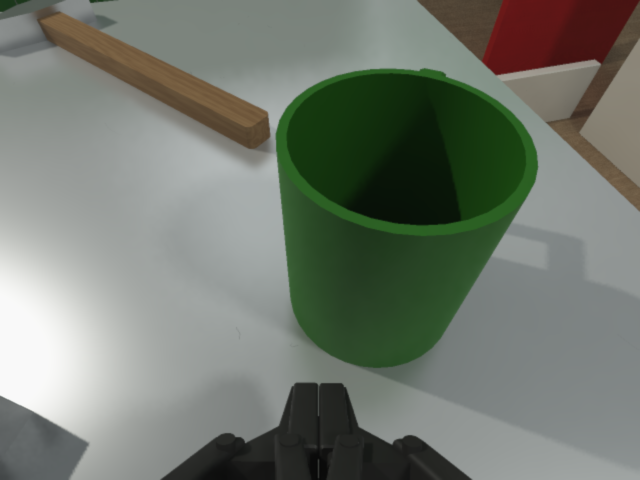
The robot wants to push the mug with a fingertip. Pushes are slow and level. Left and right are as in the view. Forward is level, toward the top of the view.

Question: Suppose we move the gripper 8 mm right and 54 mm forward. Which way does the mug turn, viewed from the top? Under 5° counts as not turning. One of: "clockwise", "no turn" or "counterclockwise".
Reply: clockwise
